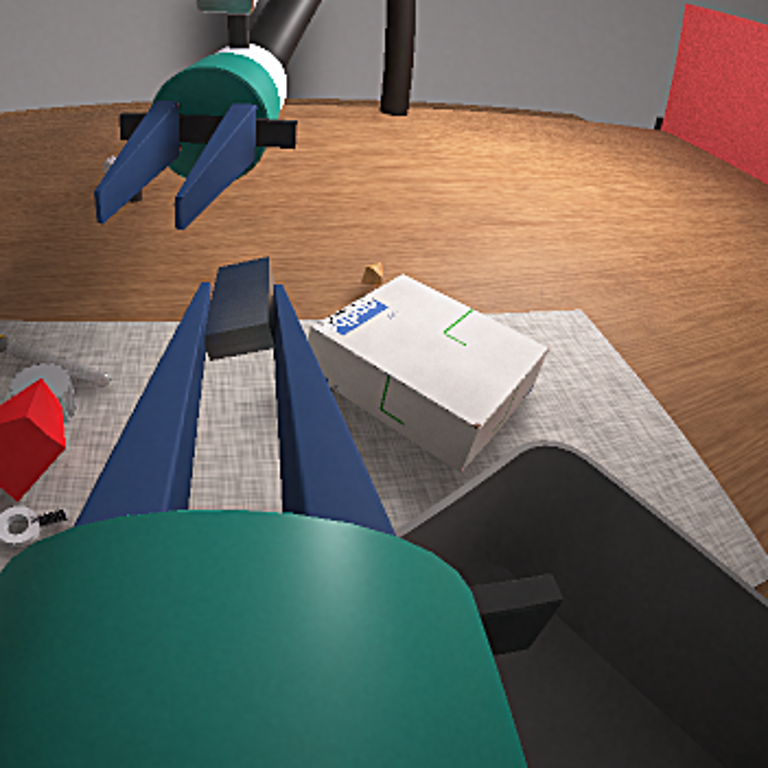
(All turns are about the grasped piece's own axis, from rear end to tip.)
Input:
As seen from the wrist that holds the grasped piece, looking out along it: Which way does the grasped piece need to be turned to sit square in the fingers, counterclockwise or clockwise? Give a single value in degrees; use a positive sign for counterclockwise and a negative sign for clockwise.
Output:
-16
